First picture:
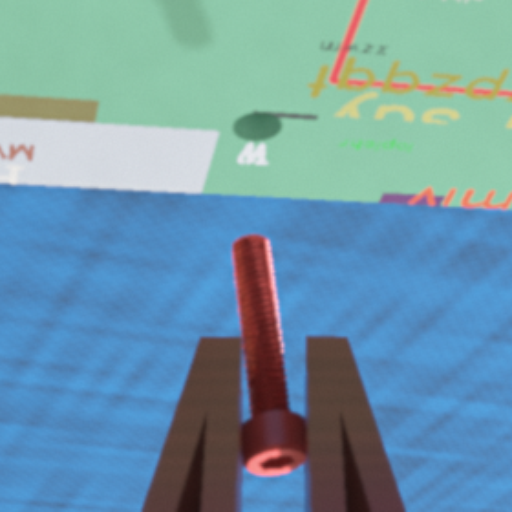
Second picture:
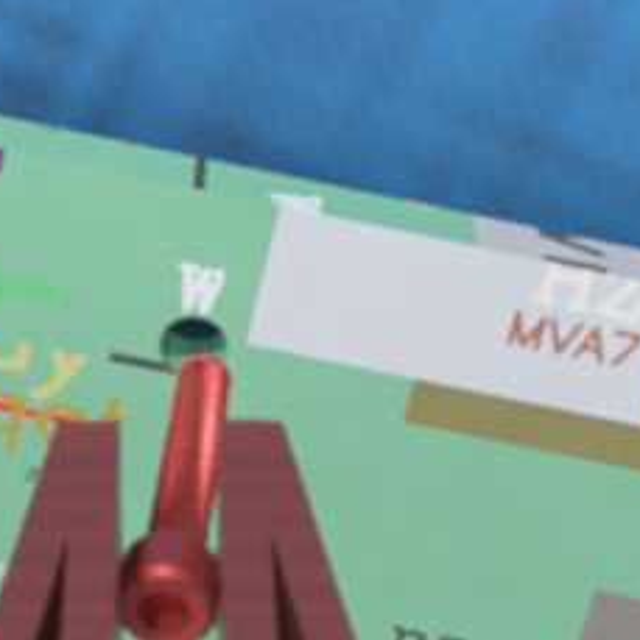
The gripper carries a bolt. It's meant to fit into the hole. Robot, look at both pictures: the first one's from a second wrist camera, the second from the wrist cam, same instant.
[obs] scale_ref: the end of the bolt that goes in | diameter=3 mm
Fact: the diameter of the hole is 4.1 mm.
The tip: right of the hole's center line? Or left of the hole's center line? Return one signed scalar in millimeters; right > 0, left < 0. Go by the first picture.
-1.1
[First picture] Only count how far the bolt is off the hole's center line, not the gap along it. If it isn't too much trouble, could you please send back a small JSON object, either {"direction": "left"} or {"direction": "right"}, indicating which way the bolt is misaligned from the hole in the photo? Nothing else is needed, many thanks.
{"direction": "left"}
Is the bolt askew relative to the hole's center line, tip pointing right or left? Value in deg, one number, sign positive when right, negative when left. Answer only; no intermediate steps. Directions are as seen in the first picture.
-4
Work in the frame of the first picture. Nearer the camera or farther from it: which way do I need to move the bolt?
Nearer the camera.
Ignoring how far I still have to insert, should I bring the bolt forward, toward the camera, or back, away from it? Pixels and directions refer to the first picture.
I should bring it forward.
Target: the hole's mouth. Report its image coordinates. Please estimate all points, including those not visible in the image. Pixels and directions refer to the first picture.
[257, 126]
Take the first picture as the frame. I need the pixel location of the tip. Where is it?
[249, 243]
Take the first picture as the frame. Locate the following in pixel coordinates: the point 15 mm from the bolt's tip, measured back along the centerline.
[273, 439]
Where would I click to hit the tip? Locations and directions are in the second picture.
[205, 376]
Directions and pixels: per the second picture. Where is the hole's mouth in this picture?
[193, 346]
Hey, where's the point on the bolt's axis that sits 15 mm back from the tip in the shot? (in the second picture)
[168, 587]
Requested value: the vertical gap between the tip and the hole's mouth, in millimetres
8.0 mm
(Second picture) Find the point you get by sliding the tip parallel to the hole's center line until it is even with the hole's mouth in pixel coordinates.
[211, 288]
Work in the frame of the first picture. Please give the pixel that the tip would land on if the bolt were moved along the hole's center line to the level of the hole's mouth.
[245, 155]
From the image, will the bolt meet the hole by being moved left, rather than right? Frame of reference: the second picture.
Yes
